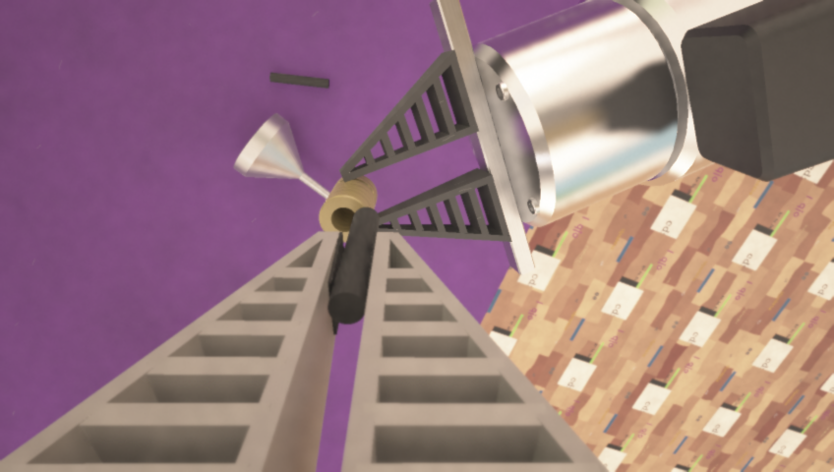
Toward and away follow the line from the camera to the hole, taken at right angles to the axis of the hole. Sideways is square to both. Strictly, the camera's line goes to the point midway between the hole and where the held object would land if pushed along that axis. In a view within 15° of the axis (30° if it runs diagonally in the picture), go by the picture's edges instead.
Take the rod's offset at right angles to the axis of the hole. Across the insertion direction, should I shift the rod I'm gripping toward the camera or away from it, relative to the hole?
I should shift it away from the camera.
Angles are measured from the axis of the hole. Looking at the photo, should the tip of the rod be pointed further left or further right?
It should be pointed further right.
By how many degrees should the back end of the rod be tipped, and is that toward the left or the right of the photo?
2.2°, toward the left.
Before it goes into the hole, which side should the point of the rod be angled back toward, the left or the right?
It should be angled back toward the right.
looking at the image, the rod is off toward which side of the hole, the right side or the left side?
the right side
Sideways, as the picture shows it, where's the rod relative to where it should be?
Too far right
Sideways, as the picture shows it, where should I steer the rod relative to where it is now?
Further left
